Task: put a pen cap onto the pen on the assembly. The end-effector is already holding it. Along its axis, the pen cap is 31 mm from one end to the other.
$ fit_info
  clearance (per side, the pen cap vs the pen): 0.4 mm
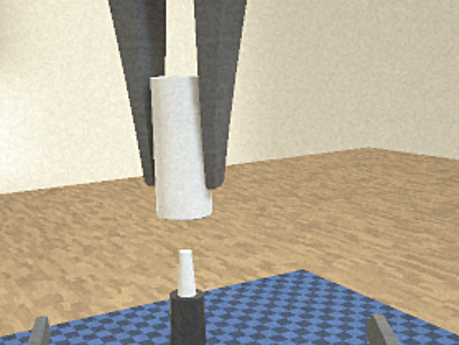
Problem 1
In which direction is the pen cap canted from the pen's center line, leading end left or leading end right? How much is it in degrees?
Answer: 0°
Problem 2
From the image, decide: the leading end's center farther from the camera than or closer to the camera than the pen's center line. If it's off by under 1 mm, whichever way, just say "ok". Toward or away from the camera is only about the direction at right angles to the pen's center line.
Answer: ok
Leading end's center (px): (184, 213)
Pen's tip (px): (185, 251)
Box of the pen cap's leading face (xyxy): [156, 207, 211, 220]
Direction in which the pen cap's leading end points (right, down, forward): [0.04, 0.93, 0.37]
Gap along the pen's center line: 9.2 mm
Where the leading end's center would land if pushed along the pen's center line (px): (185, 251)
